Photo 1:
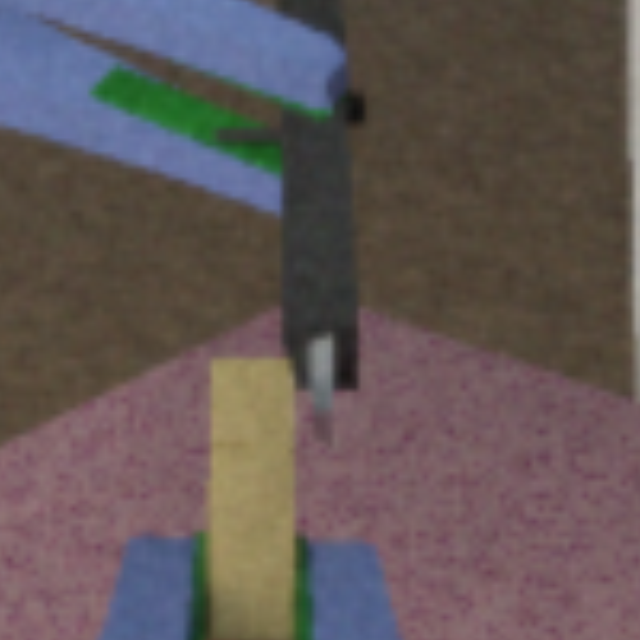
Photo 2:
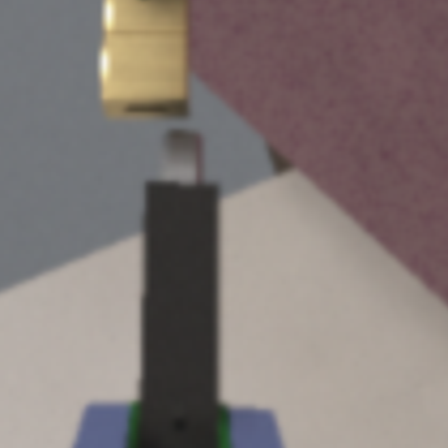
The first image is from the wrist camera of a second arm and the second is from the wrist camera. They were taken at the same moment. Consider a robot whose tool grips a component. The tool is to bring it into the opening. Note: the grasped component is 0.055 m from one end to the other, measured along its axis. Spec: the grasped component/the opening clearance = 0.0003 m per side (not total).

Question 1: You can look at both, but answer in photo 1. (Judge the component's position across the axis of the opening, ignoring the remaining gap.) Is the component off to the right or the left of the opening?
It's off to the right.
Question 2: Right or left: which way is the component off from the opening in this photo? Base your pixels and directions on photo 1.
It's off to the right.
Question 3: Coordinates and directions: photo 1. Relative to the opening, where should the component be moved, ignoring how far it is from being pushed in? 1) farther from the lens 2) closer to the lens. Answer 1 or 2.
2
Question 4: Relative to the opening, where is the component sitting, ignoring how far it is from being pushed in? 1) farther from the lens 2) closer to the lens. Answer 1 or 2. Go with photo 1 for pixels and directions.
1
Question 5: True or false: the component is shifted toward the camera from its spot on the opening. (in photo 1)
False
